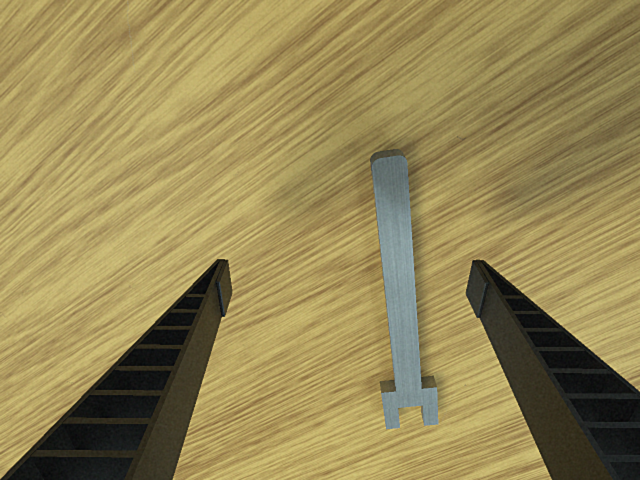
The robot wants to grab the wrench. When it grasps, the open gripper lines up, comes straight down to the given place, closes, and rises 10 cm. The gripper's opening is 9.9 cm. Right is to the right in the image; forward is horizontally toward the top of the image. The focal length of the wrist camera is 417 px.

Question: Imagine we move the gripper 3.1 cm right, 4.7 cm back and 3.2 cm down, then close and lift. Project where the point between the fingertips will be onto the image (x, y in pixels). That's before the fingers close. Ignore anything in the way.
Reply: [400, 314]

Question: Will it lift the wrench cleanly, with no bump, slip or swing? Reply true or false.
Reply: true

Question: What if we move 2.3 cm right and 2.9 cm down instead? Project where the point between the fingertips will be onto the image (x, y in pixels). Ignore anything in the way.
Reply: [393, 241]

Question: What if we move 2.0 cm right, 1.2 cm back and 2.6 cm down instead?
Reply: [386, 265]

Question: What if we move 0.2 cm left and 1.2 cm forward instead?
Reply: [345, 251]
